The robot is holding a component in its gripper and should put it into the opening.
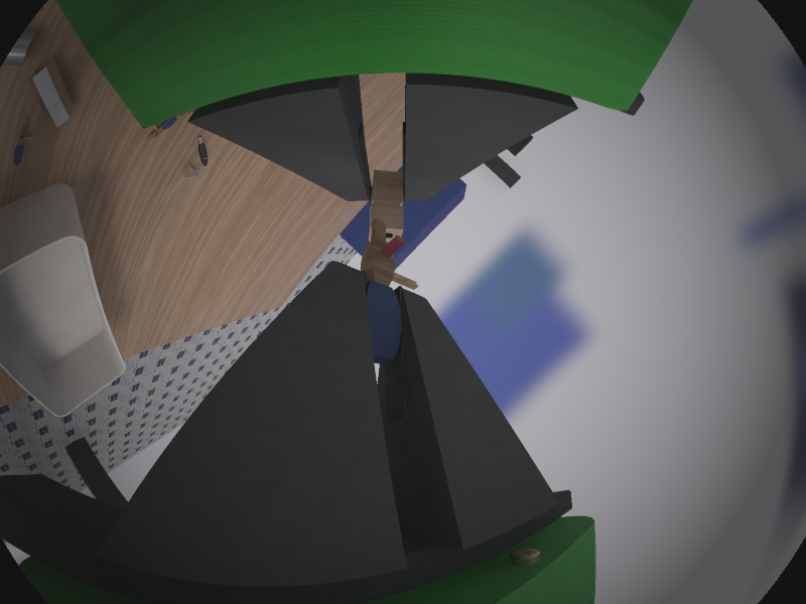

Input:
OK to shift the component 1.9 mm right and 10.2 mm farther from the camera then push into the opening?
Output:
Not yet. Swing the component's tail end 14° farther from the camera, pivoting on its tip. Turn it 28° counterclockwise, as seen from its tail end. Then make that move, and guide it straight in.
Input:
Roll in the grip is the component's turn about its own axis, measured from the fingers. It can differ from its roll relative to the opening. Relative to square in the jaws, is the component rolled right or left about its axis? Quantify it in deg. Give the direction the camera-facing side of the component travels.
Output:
Unclear from this view: probably between 11° left and 22° right. A closer look or another angle would help.
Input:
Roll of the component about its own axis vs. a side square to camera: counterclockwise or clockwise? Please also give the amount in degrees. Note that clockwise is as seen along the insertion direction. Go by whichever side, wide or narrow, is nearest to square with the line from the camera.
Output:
Hard to tell from this view: probably between 45° clockwise and 12° clockwise. I'd look again from closer, or from another side.
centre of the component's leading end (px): (378, 222)
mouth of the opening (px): (385, 235)
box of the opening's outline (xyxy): [378, 232, 392, 237]
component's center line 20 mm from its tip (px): (377, 288)
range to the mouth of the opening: 8.3 cm
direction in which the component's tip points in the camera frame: [-0.04, -0.84, 0.54]
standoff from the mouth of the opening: 2.8 mm
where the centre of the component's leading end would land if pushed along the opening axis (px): (379, 214)
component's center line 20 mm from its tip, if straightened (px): (376, 298)
